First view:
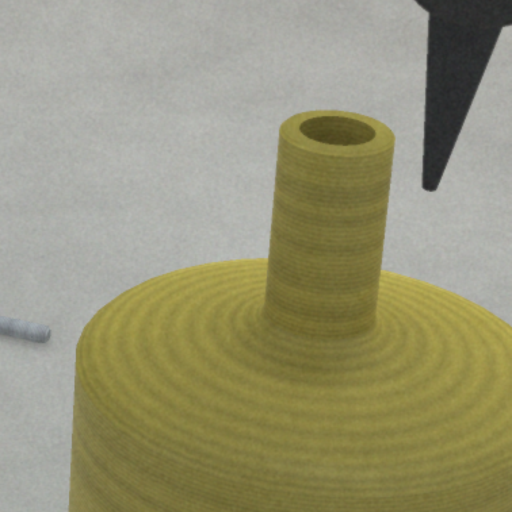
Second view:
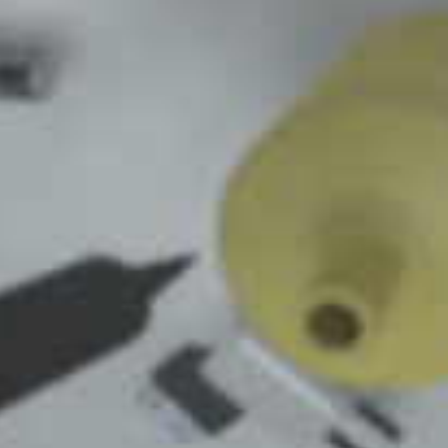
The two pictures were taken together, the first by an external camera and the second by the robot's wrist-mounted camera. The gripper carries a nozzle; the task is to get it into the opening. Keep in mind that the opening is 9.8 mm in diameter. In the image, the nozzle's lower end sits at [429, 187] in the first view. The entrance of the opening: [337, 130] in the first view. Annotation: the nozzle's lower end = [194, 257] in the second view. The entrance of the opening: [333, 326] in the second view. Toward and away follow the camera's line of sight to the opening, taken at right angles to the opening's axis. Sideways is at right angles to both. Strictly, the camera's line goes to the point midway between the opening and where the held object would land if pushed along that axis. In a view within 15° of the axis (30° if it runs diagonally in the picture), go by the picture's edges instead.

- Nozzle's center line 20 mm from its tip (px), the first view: [461, 41]
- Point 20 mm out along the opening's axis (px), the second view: [303, 380]
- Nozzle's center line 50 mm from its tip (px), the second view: [12, 344]
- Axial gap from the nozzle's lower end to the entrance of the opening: 3.5 mm
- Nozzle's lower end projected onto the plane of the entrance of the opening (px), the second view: [201, 250]
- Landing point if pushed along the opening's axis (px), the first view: [426, 214]
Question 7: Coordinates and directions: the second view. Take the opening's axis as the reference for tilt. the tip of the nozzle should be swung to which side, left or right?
left
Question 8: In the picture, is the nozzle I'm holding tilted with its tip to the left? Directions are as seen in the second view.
No
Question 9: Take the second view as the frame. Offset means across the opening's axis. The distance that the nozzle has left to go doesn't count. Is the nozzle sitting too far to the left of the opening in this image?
Yes
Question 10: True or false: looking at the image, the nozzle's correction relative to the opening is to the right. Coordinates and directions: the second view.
True
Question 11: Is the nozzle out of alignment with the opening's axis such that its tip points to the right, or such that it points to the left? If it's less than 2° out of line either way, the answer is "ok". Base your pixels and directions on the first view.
Left
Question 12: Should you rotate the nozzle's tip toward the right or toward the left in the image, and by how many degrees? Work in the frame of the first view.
Toward the right, 4°
